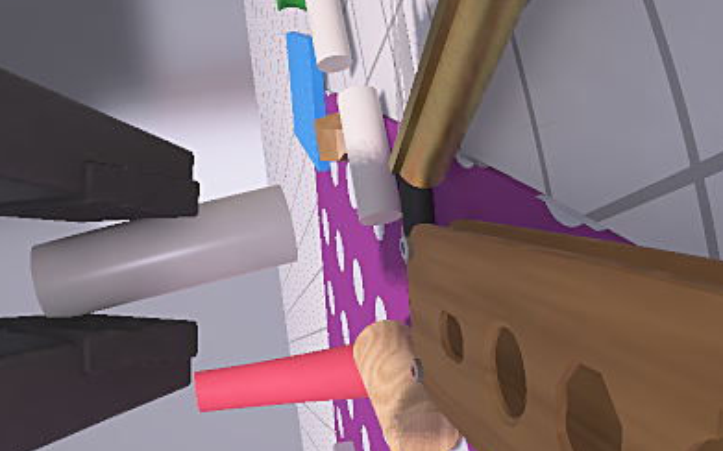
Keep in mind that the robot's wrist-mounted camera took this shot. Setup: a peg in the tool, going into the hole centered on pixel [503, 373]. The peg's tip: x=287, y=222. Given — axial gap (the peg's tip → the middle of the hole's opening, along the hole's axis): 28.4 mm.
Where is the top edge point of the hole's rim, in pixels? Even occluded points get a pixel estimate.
x=498, y=327
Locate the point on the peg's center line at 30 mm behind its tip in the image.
x=100, y=269
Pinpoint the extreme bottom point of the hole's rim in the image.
x=508, y=419
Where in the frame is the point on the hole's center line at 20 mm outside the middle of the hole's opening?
x=374, y=395
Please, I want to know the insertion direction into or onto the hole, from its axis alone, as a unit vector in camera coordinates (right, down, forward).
[0.99, -0.13, 0.08]
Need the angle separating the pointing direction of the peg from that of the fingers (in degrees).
56.6 degrees
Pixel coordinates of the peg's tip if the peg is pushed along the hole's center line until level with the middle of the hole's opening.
x=459, y=203
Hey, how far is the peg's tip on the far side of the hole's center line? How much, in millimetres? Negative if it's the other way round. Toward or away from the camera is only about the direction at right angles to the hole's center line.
9.4
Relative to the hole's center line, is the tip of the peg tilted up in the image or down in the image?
up
